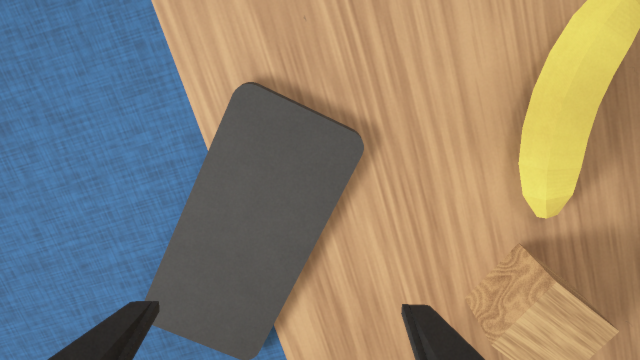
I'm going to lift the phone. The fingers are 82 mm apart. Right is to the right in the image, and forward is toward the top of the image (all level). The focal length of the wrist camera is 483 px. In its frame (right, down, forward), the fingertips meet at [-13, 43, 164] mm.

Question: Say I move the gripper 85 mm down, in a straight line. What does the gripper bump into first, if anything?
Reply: Nothing

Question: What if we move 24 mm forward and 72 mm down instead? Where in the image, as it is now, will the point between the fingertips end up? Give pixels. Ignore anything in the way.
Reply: [290, 177]

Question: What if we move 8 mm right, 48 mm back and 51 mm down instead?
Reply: [306, 337]

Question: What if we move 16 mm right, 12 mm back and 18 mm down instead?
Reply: [325, 308]
